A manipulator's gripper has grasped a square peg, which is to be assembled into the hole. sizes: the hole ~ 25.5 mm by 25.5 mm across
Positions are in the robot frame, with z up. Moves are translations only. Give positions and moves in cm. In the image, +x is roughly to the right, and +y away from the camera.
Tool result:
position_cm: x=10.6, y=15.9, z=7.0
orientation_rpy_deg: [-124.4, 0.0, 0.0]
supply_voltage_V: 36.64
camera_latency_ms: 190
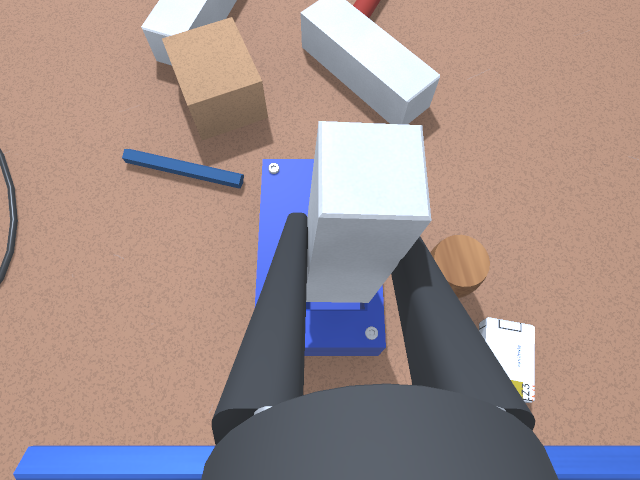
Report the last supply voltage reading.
36.64 V
